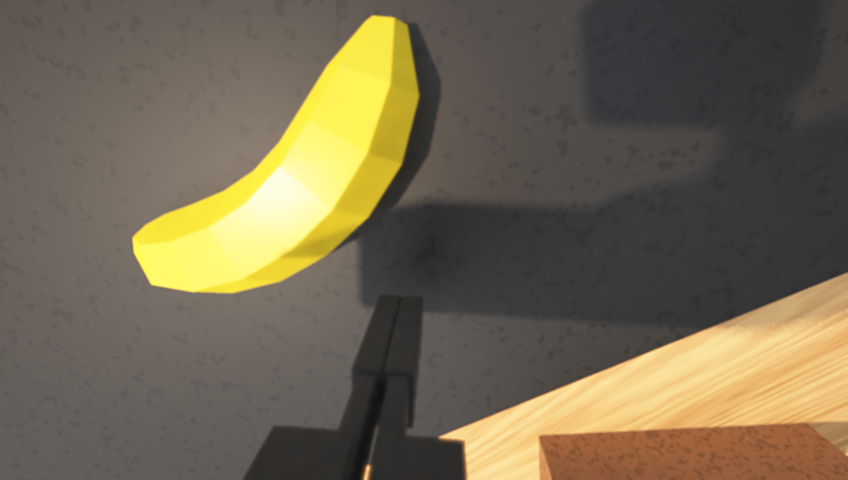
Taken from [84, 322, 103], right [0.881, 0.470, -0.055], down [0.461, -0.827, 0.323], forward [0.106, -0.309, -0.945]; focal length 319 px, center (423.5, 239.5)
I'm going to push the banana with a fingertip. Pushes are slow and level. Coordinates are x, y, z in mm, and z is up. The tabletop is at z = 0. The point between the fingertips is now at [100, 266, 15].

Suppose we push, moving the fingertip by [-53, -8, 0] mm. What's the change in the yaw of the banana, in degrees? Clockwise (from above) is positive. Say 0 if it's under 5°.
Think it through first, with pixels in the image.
The push goes from [401, 318] to [239, 264].
In the image, it goes mostly left.
The center of mass is at [281, 199]. Projected to the push's height, it's at [277, 201].
The push's line passes below the center of mass.
Pushing left, below the center of mass, turns it clockwise.
Answer: 22
